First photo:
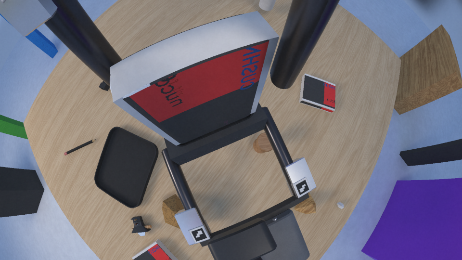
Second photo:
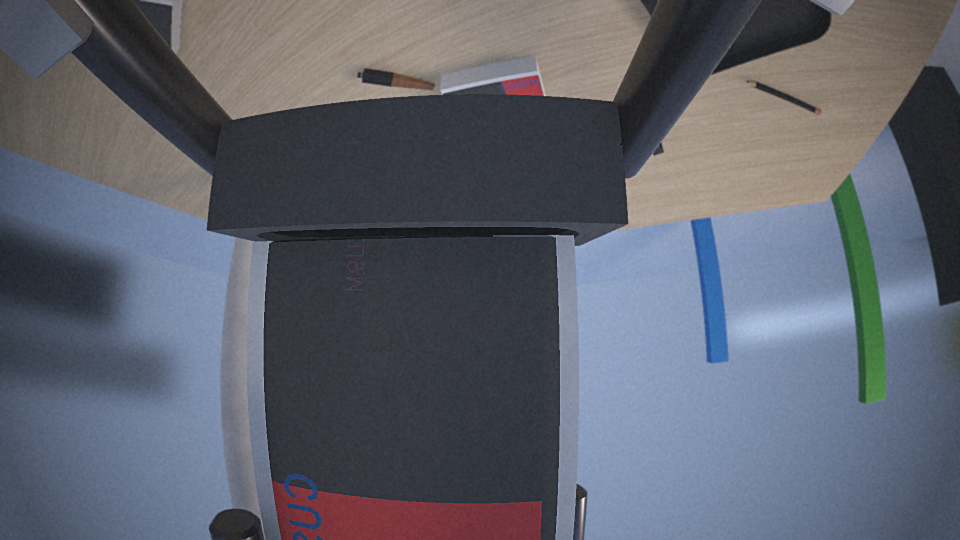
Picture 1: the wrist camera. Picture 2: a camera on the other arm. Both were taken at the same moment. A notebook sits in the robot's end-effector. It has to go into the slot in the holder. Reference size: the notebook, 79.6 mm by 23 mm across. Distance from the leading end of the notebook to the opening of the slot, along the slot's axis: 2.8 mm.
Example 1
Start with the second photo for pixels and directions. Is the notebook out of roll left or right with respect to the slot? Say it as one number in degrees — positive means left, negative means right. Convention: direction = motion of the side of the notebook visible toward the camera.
0
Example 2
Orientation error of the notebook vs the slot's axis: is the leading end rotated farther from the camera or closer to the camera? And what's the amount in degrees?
Farther, 7°
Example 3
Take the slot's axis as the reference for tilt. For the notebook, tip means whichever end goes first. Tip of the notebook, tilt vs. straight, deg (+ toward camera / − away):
-7°
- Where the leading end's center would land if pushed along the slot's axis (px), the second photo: (410, 236)
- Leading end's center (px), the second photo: (410, 247)
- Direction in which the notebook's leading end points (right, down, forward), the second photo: [-0.01, -0.99, 0.17]
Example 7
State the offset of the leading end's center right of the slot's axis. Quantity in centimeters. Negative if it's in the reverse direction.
0.00
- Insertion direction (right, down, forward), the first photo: [0.04, 0.37, 0.93]
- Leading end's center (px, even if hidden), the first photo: (211, 118)
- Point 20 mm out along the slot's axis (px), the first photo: (208, 109)
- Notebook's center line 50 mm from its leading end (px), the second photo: (410, 446)
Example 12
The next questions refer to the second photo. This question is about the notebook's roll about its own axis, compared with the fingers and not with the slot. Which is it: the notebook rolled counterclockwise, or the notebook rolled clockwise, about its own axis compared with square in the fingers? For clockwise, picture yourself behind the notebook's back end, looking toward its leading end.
Counterclockwise
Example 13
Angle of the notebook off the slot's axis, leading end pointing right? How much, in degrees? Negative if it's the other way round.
1
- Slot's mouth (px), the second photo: (410, 236)
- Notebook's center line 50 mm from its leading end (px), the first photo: (202, 93)
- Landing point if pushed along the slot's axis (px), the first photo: (211, 120)
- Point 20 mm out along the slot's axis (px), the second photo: (409, 316)
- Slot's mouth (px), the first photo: (211, 119)
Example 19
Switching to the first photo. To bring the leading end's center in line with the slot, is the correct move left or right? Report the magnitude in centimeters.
0.00 cm
